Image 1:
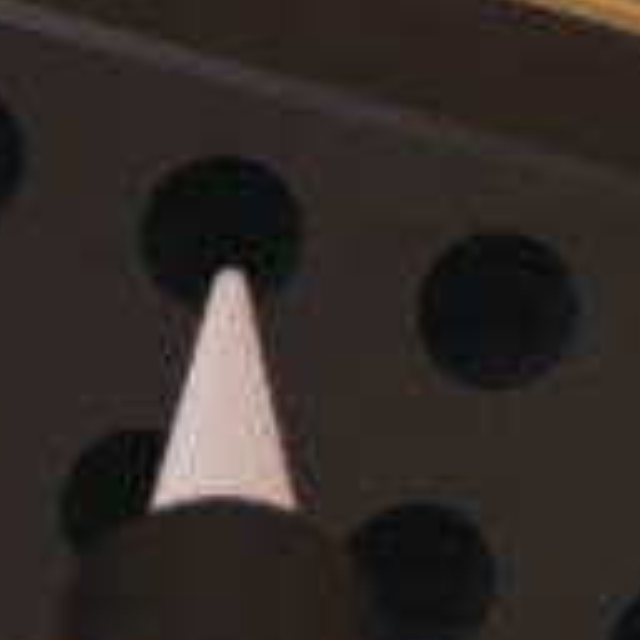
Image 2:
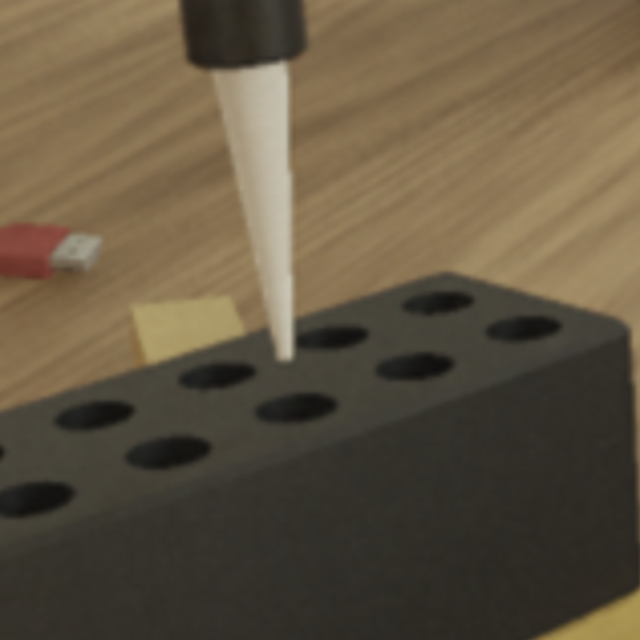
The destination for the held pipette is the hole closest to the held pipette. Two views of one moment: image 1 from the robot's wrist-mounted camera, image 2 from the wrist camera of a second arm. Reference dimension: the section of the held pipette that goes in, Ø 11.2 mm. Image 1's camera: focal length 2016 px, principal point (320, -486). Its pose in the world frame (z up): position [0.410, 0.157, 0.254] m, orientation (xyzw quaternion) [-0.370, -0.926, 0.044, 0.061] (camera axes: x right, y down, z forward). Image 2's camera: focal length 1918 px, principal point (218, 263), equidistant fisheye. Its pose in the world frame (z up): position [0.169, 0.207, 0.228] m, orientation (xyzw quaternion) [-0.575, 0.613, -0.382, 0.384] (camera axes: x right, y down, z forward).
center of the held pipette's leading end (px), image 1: (230, 285)
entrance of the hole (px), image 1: (221, 235)
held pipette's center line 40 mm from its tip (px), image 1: (221, 580)
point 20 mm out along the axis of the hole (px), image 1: (217, 346)
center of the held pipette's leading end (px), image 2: (284, 357)
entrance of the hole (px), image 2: (296, 408)
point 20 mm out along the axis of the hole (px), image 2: (281, 286)
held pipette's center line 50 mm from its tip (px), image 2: (246, 39)
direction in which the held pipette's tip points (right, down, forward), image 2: [0.12, 0.95, 0.27]
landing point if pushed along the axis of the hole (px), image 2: (291, 409)
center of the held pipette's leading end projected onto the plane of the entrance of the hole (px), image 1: (231, 239)
